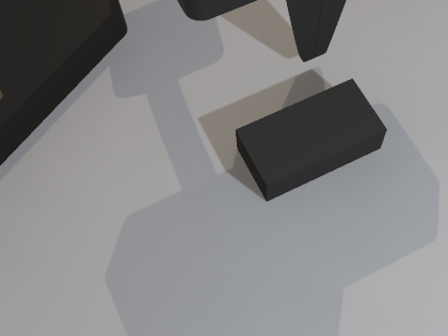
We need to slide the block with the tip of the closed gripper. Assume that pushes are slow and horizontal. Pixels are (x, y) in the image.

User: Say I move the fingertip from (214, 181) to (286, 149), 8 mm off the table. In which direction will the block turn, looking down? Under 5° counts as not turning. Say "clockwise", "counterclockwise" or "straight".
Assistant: straight

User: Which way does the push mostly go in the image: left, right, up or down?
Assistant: right
